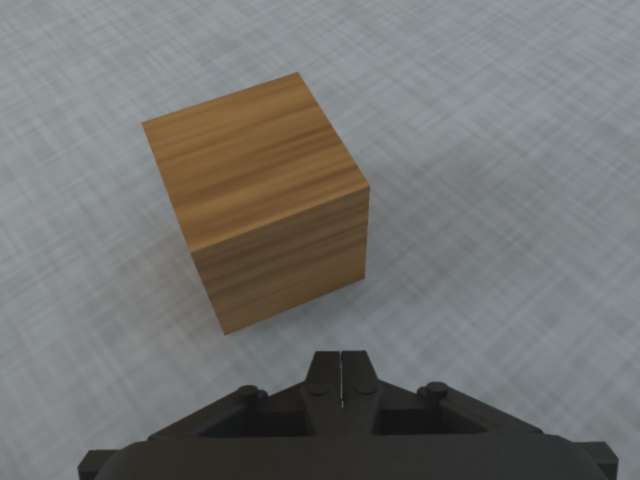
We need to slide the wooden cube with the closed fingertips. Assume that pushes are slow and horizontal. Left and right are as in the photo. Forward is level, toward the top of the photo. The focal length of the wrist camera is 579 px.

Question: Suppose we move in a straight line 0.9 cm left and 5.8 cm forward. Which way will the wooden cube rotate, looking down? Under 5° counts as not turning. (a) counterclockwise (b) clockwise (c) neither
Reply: a
